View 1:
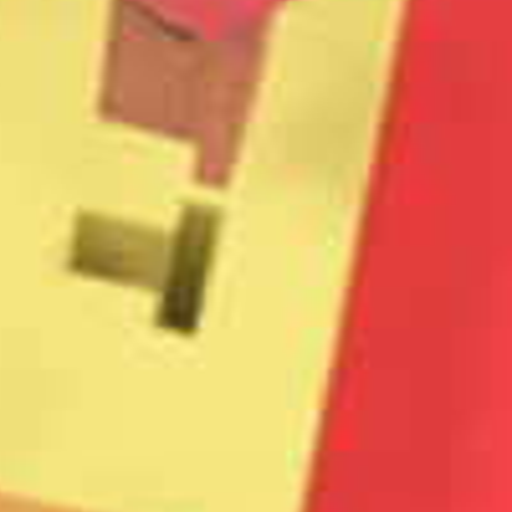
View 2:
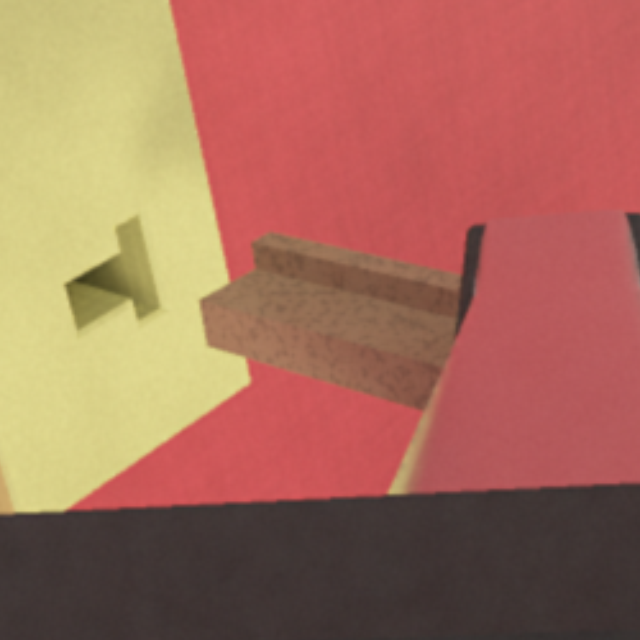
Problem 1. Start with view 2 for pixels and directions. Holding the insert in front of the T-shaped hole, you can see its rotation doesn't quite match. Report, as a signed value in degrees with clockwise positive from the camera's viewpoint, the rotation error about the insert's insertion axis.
+3 degrees

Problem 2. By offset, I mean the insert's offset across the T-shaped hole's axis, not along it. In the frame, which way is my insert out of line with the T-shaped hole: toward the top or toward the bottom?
top
